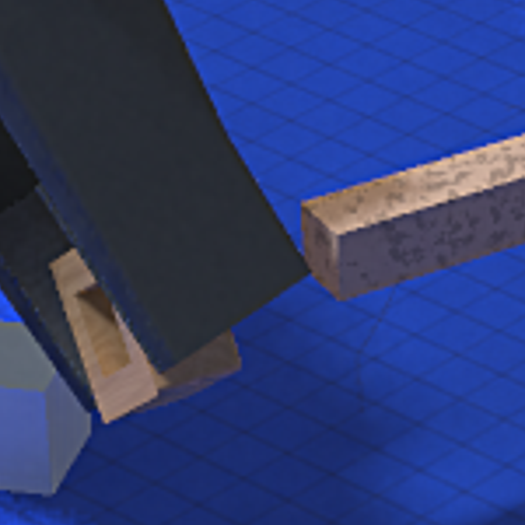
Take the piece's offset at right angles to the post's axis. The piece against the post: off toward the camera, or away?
away
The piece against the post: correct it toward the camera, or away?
toward the camera
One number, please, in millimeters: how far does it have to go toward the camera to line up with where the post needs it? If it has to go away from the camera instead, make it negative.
+7 mm
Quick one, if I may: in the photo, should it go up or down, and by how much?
Up, 1 mm
